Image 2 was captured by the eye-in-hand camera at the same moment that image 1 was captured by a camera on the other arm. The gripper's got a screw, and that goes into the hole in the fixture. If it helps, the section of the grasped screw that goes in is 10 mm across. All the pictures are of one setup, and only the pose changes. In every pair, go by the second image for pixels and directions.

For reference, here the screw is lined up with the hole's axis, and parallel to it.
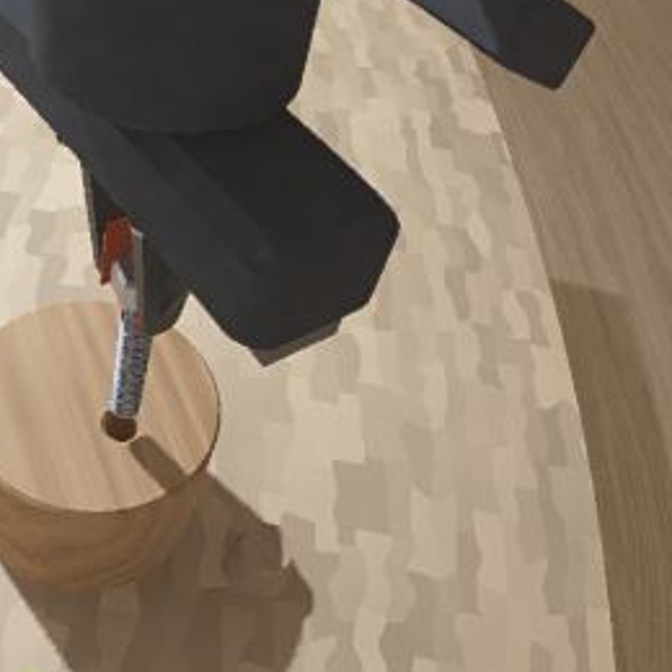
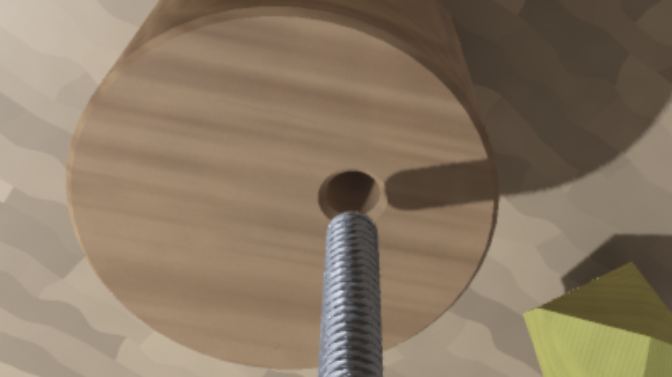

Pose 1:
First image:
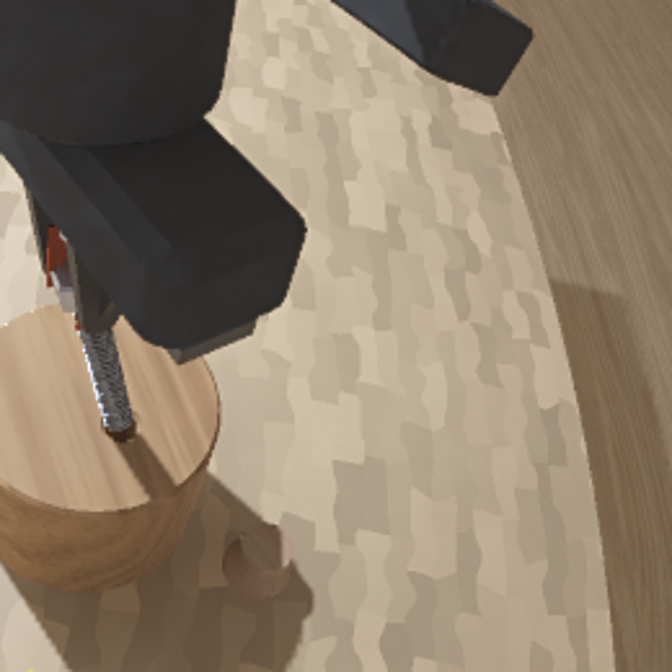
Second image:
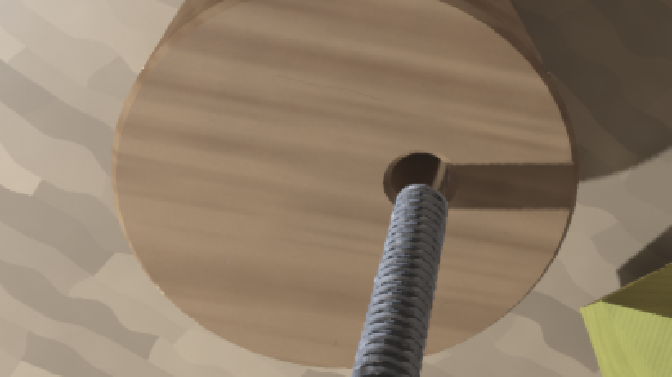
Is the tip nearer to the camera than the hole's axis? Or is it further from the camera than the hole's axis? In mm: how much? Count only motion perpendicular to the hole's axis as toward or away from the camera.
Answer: 1.7 mm further
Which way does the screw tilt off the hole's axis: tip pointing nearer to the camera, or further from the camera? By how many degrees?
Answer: 7° nearer
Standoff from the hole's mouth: 4.2 mm

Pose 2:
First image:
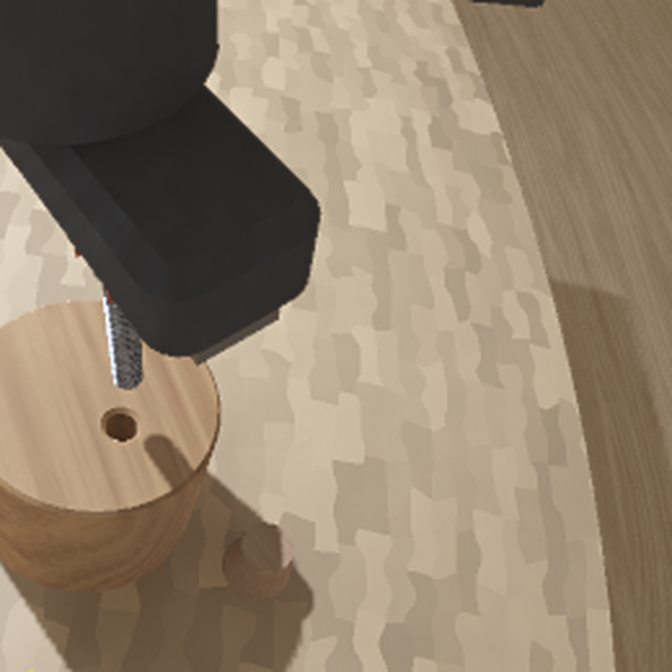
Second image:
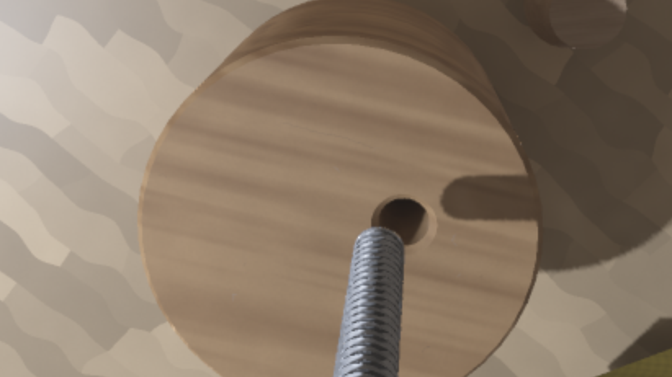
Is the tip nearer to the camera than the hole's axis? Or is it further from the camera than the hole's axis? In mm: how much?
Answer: 3.6 mm nearer
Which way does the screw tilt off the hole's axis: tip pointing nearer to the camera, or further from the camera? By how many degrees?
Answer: 8° nearer
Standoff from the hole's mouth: 17.9 mm

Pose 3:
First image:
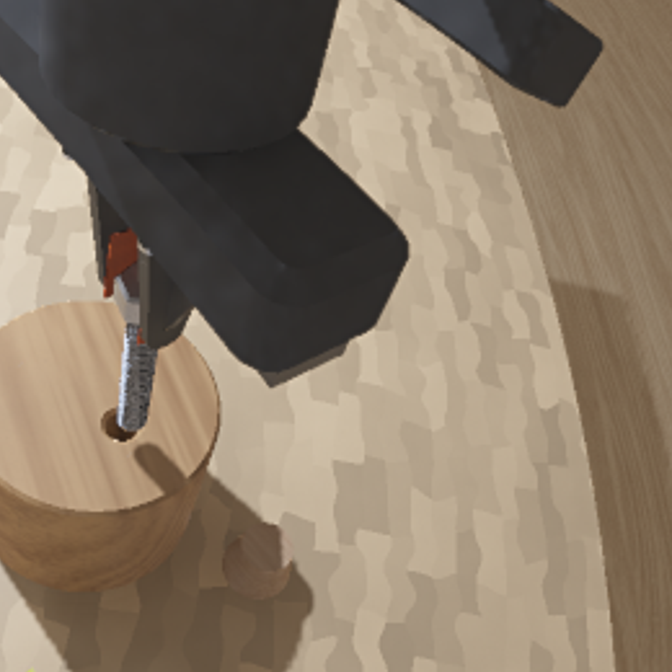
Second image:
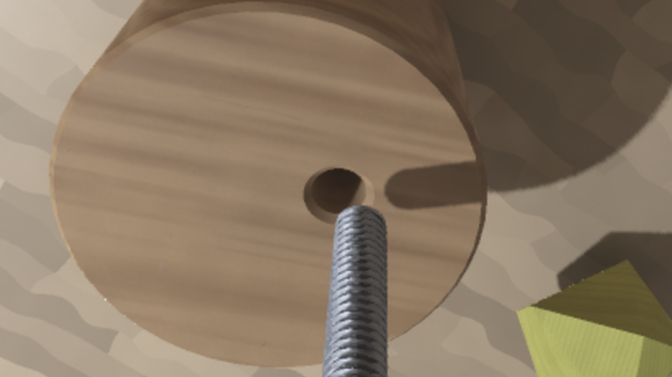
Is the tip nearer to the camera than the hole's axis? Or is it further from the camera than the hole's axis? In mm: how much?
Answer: 0.3 mm nearer
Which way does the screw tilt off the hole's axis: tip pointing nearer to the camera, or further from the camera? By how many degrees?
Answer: 1° nearer
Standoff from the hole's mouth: 9.4 mm

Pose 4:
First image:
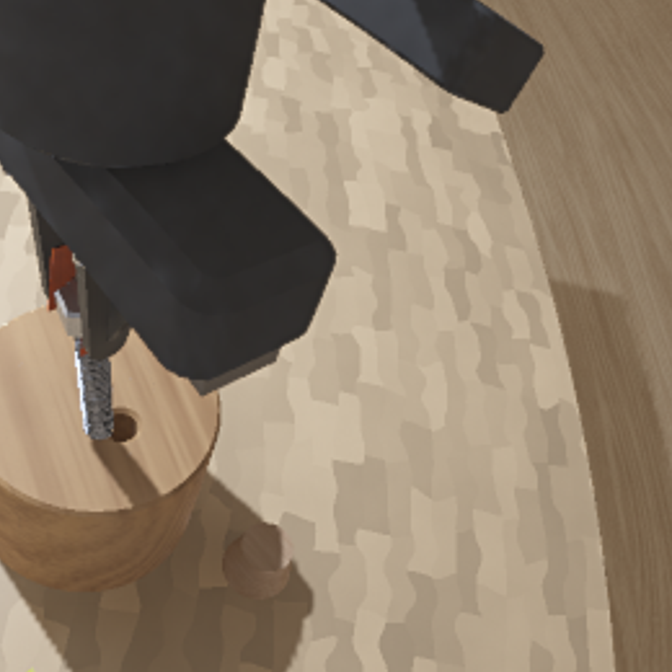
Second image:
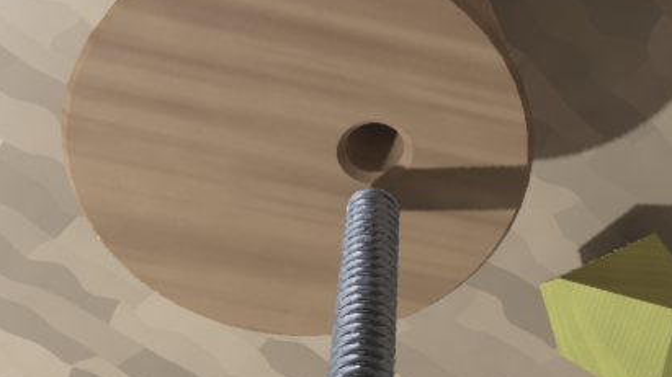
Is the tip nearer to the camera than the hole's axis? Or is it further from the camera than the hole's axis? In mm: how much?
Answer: 9.1 mm further
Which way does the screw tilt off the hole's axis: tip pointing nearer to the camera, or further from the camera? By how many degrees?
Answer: 5° nearer
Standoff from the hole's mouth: 4.3 mm
